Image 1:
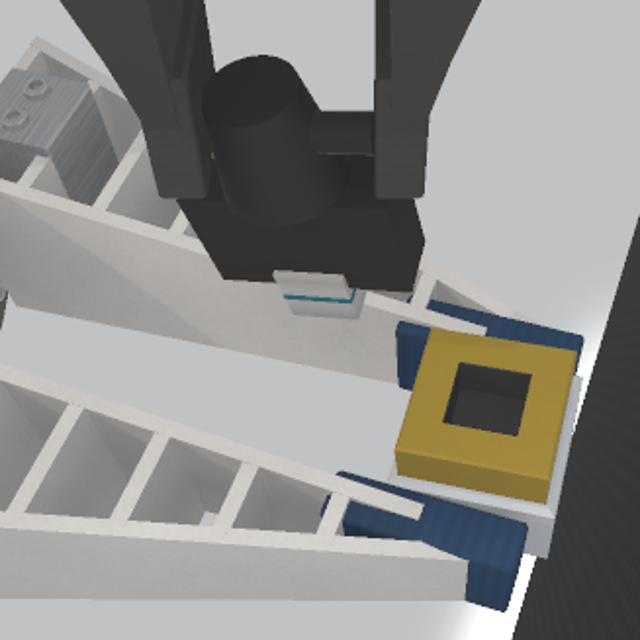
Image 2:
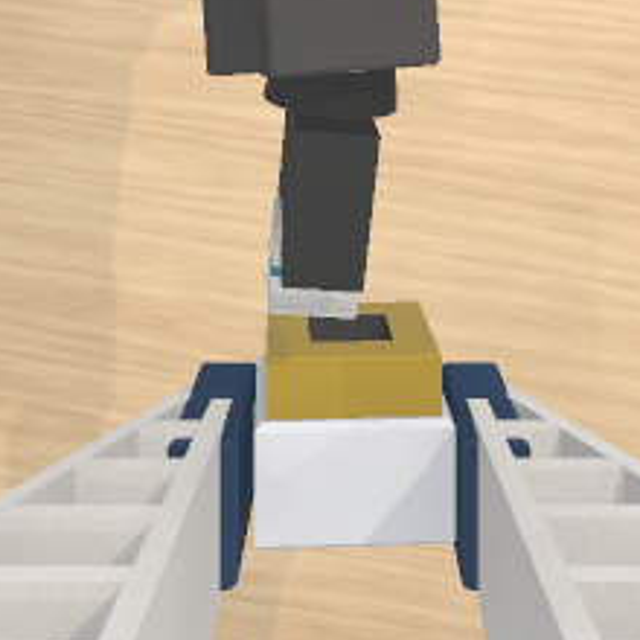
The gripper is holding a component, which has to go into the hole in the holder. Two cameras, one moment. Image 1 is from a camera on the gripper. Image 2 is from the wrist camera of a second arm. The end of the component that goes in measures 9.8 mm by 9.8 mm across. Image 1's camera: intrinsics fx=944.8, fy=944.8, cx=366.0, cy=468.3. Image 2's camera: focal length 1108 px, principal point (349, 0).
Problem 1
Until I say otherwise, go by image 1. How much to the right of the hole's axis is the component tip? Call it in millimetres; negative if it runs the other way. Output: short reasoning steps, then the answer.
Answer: Tip at (335, 290), hole at (487, 398)
Gap along the axis ≈ 11.4 mm
Pushed straight in, it lands at (344, 338)
Its miss has a component of 137.3 px to the left
Scale that way ≈ 6.74 px/mm
Offset = 137.3 / 6.74 = 20.4 mm
Answer: -20.4
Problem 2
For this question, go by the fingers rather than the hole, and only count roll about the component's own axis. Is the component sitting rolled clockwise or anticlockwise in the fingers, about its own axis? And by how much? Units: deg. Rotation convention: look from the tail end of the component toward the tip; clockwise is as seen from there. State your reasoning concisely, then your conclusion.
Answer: Across its tip, its midline runs from (304, 288) to (366, 292)
Square in the fingers, that would run from (303, 294) to (367, 285)
So it's rolled about 14° clockwise
Answer: 14° clockwise
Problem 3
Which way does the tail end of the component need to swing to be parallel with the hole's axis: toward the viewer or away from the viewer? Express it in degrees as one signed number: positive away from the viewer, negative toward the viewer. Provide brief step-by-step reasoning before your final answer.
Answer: Tip at (335, 290)
30 mm back along its center line: (268, 136)
If it were straight, that would be at (303, 120)
The difference has a component of 9.7 px toward the viewer
At about 6.07 px/mm, that's 9.7 / 6.07 = 1.6 mm
Its tail end leans asin(1.6 / 30) = 3° that way, so its tip points away from the viewer
Answer: 3
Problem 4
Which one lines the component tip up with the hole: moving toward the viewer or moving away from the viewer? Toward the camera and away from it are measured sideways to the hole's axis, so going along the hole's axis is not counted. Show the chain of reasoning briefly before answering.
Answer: Image 1: tip at (335, 290), hole at (487, 398)
Image 2: tip at (309, 298), hole at (348, 327)
Let g be the gap along the axis, d the offset away from image 1's camera, and s the offset to the right in image 1
s ≈ -20.4 mm
In image 1 it looks 14.8 mm out along the axis: 0.55 g + 0.83 d + 0.11 s = 14.8
In image 2 it looks 3.2 mm out along the axis: 0.95 g - 0.12 d + 0.3 s = 3.2
Solving: g = 11.4 mm, d = 13.0 mm
Answer: toward
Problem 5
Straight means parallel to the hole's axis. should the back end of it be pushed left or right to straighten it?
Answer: right
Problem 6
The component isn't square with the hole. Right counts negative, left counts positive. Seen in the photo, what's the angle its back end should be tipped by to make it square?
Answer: -8°
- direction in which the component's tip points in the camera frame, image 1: [0.22, 0.42, 0.88]
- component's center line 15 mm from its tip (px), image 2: (322, 171)
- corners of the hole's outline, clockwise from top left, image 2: (308, 315), (384, 314), (391, 340), (311, 341)
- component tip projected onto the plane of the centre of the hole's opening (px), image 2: (309, 397)
